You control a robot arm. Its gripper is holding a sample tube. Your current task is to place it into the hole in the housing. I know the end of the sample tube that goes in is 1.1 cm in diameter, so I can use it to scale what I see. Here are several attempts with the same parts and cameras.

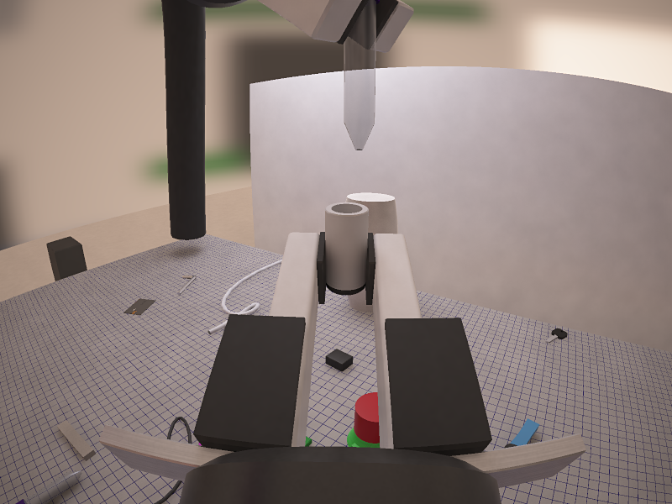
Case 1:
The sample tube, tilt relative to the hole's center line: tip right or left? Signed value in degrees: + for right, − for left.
0.0

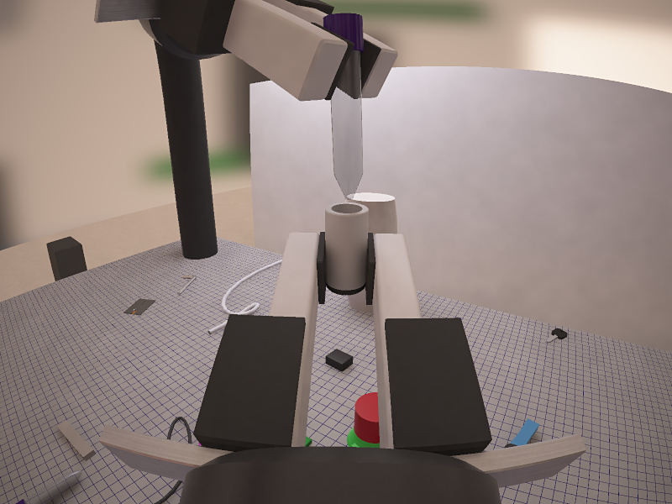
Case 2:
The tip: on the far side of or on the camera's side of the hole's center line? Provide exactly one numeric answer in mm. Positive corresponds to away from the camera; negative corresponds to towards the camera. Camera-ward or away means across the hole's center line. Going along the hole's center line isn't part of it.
1.1
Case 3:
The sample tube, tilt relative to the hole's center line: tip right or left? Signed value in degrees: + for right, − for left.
2.2

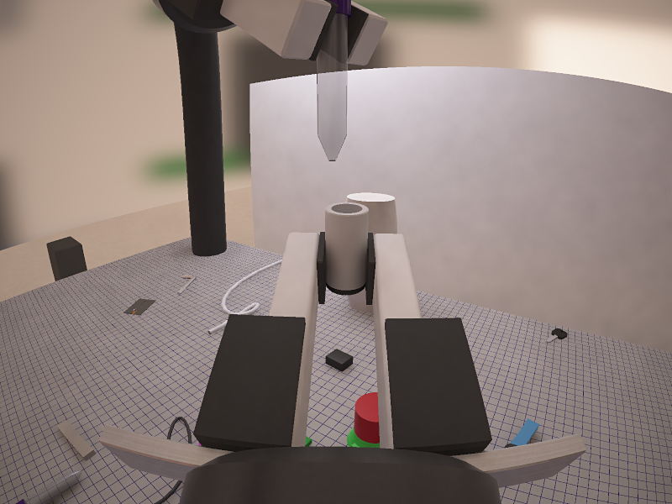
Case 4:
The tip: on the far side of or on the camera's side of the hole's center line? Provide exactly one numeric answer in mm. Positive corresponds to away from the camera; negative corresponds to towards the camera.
4.2
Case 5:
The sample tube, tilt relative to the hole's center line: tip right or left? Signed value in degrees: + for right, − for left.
0.0
